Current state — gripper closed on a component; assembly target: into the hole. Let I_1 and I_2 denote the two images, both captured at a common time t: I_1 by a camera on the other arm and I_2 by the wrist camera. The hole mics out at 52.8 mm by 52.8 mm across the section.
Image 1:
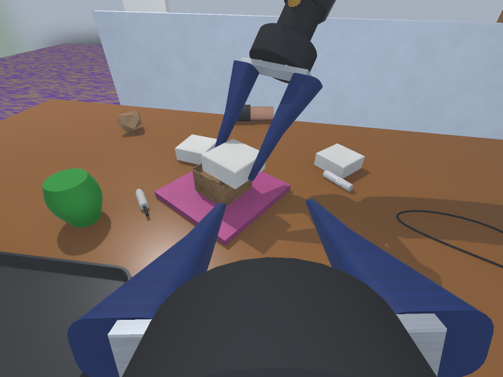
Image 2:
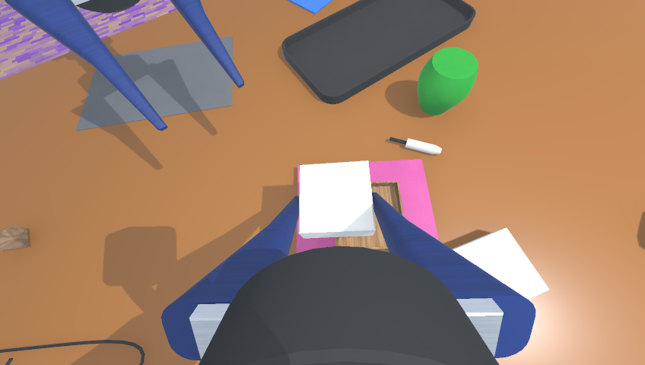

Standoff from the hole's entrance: 10.2 mm
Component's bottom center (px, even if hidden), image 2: [336, 204]
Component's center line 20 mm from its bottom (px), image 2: [335, 196]
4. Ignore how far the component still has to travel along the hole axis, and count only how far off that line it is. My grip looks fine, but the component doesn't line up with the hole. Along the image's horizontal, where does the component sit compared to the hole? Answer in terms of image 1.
To the right of it.
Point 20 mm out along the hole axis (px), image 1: [221, 153]
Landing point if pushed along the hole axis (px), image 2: [336, 208]
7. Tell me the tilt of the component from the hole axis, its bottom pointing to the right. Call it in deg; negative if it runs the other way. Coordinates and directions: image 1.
-1
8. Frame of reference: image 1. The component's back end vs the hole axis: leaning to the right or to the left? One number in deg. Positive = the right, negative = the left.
1
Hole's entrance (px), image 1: [222, 167]
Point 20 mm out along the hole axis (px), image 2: [371, 206]
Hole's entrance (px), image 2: [368, 213]
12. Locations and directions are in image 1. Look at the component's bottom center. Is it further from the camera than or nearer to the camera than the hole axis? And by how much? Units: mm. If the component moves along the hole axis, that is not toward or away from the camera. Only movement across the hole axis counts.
Nearer, 22.5 mm
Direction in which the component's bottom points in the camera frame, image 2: [0.10, 0.38, 0.92]
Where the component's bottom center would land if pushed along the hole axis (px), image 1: [234, 177]
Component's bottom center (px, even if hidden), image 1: [234, 170]
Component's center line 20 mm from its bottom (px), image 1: [233, 155]
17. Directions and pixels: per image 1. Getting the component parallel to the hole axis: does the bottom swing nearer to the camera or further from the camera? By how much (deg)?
Nearer, 1 deg
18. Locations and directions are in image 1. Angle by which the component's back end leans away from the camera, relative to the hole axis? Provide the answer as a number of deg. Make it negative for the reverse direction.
-1
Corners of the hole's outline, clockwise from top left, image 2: [334, 185], [397, 182], [406, 246], [337, 248]
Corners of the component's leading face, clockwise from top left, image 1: [203, 171], [233, 154], [263, 169], [235, 189]
